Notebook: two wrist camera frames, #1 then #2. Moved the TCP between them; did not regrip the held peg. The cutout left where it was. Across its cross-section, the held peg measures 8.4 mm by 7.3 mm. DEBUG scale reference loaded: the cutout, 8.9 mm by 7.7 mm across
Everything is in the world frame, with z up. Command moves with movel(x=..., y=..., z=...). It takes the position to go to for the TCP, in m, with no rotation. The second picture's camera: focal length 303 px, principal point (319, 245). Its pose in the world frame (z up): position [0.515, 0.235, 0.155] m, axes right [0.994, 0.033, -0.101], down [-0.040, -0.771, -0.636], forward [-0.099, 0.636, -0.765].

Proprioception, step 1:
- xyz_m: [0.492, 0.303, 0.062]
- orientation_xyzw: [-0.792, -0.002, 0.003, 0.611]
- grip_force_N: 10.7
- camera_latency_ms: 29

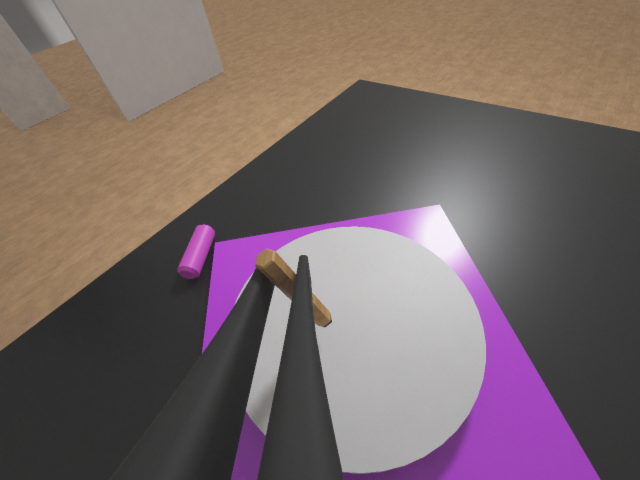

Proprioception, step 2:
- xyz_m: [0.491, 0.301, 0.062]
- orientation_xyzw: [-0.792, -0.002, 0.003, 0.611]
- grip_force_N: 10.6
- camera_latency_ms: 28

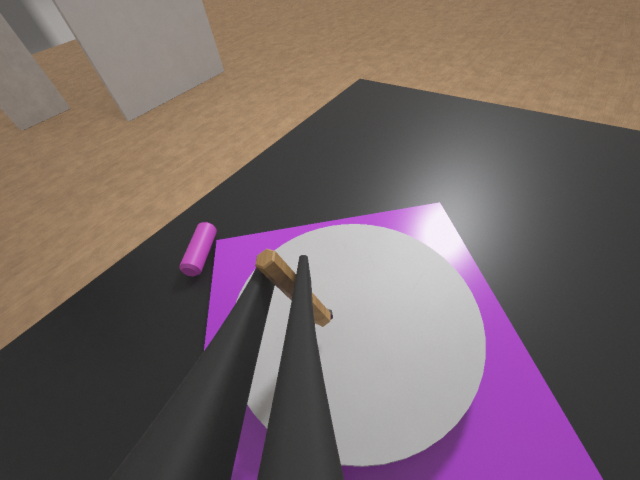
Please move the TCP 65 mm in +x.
movel(x=0.556, y=0.301, z=0.062)
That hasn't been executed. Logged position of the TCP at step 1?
[0.492, 0.303, 0.062]
